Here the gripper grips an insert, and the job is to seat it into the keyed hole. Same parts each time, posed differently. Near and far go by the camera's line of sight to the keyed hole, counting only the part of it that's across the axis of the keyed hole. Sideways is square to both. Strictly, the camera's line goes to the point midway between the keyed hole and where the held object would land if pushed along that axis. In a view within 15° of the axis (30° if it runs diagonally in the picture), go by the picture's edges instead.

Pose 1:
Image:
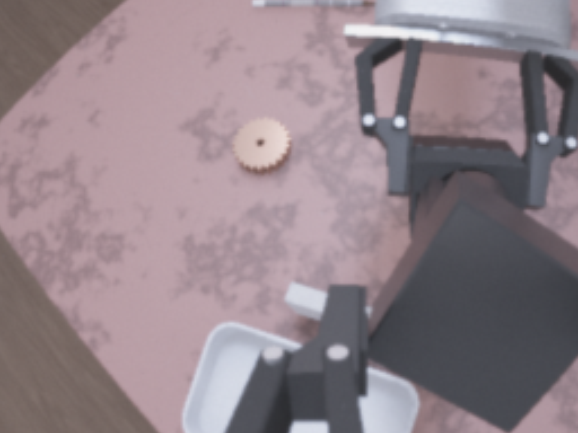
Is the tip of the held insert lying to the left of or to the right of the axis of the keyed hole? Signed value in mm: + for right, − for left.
0.9
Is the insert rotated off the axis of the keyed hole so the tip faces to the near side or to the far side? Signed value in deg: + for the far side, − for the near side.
6.0
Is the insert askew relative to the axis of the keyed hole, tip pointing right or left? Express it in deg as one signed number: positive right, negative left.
2.7
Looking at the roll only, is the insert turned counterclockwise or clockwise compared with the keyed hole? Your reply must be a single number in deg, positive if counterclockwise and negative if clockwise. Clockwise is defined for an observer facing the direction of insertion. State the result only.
-27.8
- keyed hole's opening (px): (468,205)
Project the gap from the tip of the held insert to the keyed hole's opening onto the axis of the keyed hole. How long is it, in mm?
Unclear at this size: roughly 0 to 24 mm. A closer look would help.

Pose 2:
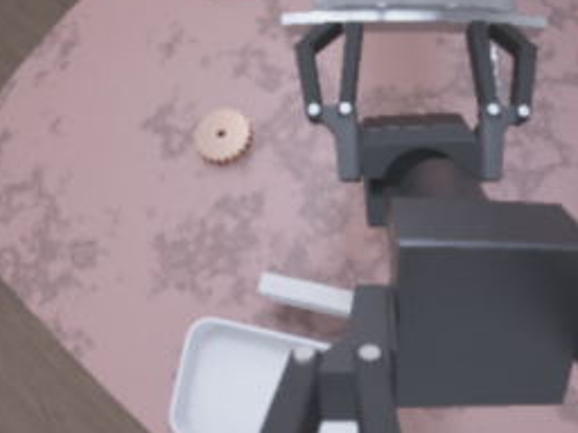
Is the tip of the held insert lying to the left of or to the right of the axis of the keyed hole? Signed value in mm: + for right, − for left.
5.7
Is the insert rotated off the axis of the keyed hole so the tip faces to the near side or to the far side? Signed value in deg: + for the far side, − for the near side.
4.6
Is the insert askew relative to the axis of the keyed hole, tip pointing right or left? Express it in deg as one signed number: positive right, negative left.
-1.7
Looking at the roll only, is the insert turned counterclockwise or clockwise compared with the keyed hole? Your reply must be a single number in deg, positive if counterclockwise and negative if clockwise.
-3.9
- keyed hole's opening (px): (422,185)
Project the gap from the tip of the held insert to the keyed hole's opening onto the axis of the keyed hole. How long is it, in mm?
Unclear at this size: roughly 0 to 24 mm. A closer look would help.

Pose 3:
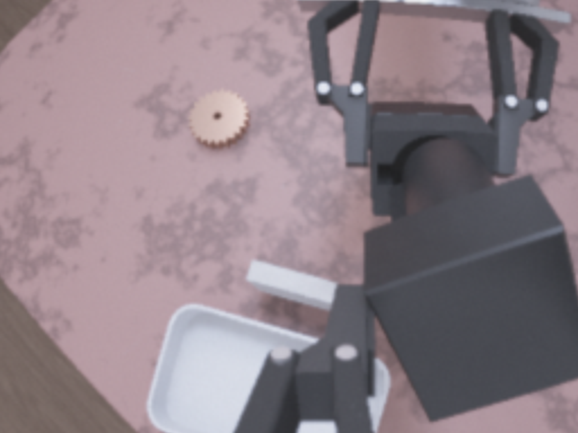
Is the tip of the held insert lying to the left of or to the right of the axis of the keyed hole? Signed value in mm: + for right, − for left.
4.6
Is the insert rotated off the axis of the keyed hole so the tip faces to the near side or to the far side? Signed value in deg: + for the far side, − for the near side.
-0.4
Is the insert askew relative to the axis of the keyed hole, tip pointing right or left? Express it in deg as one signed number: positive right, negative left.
1.1
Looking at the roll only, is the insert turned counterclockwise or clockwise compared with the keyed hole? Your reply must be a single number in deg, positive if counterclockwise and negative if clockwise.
23.1
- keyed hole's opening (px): (433,174)
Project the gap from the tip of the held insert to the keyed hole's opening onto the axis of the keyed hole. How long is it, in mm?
Unclear at this size: roughly 0 to 13 mm. A closer look would help.

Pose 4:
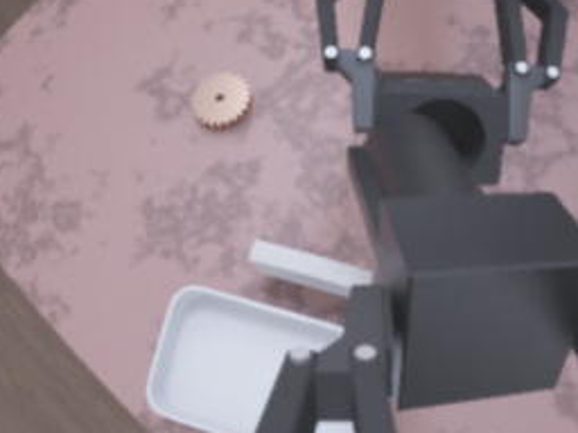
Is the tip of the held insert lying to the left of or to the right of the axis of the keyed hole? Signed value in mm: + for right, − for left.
-18.0
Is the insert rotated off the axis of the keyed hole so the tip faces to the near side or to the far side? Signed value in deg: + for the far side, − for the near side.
-10.7
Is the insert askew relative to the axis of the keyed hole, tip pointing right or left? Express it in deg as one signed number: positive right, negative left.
-6.1
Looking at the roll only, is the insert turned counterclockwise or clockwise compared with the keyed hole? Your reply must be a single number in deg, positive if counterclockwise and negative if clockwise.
0.0
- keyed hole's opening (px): (443,140)
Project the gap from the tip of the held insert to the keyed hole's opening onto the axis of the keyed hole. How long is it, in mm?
Unclear at this size: roughly 0 to 16 mm. A closer look would help.

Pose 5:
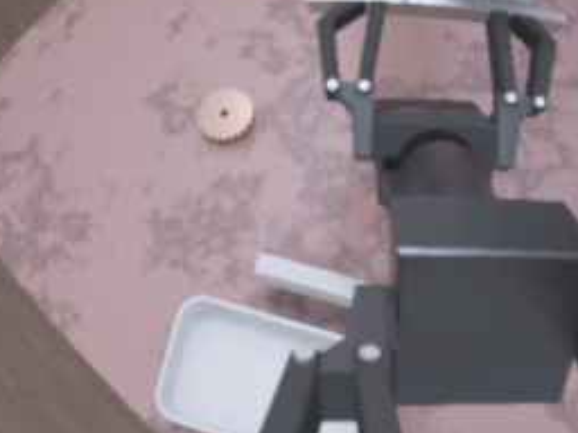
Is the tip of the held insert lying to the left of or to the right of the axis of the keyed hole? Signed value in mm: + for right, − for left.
0.0
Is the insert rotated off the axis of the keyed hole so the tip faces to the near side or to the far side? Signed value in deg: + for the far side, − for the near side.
0.0
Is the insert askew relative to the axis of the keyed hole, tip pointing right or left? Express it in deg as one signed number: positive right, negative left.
0.0
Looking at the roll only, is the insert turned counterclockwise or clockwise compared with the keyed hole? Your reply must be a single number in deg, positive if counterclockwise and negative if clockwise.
0.0
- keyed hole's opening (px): (436,167)
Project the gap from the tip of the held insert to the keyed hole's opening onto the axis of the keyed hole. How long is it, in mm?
Unclear at this size: roughly 0 to 27 mm. A closer look would help.
